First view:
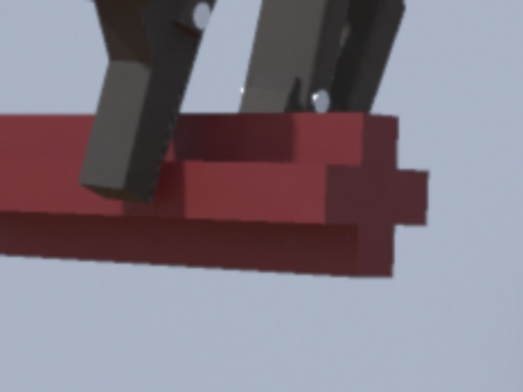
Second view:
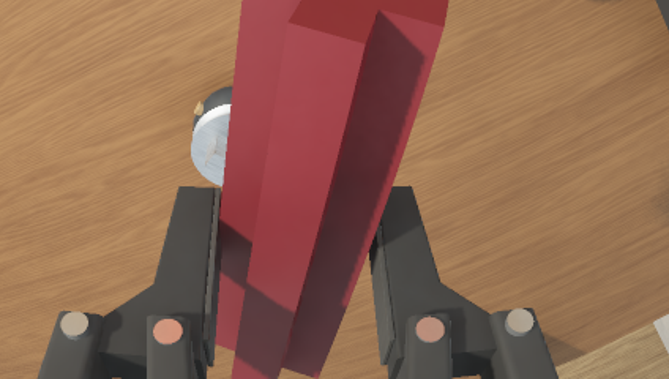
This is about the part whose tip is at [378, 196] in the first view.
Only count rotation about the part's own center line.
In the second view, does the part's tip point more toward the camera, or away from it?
Away
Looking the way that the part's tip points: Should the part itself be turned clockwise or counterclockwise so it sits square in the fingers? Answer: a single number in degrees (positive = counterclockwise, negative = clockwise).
18
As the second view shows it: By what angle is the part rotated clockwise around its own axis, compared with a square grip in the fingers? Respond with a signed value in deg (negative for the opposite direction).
18
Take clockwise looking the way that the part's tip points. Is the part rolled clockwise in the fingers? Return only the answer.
Yes
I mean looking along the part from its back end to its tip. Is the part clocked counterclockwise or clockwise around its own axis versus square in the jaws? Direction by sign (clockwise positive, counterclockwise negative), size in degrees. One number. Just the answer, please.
18
